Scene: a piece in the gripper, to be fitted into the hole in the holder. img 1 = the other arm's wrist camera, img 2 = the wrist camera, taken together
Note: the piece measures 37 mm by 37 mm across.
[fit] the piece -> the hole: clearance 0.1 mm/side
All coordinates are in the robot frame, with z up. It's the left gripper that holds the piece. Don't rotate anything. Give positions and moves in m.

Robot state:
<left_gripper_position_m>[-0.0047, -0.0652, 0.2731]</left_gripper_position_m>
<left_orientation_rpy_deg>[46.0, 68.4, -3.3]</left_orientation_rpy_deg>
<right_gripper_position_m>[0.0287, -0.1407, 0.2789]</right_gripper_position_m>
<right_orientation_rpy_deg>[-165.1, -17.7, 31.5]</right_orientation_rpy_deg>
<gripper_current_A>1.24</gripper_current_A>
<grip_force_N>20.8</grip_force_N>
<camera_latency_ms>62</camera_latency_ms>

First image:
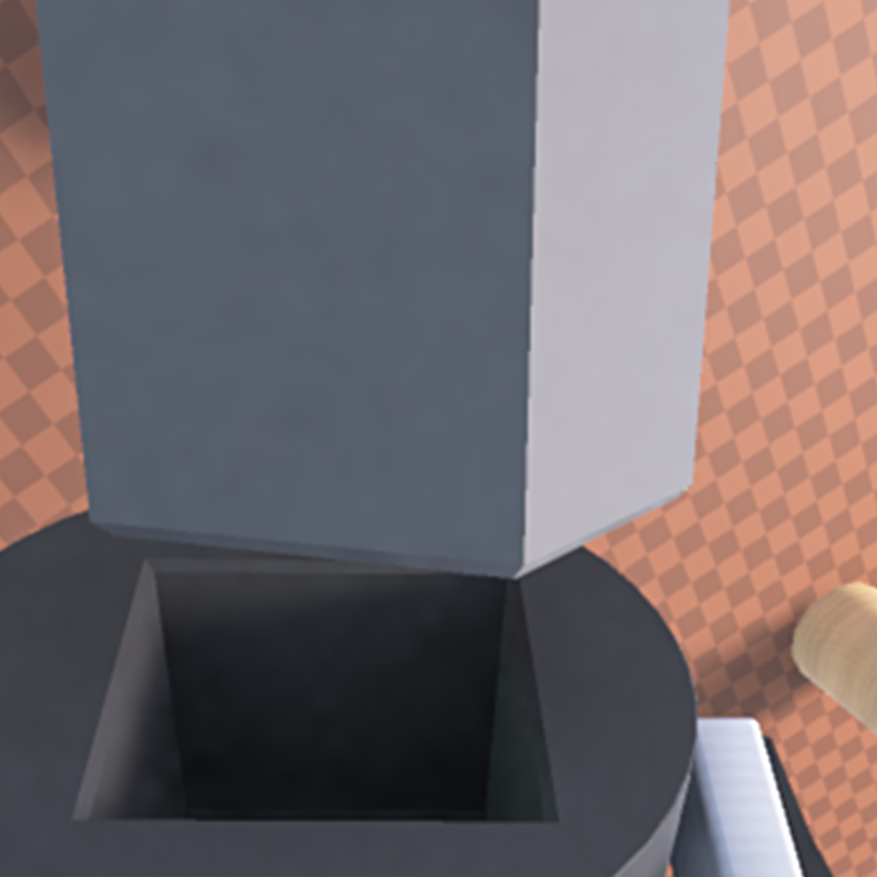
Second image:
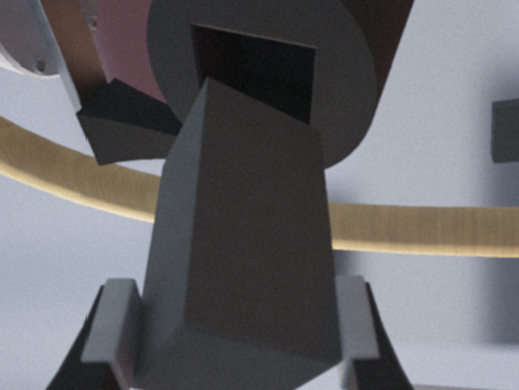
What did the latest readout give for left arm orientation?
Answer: [46.0, 68.4, -3.3]

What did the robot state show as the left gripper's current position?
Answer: [-0.0047, -0.0652, 0.2731]
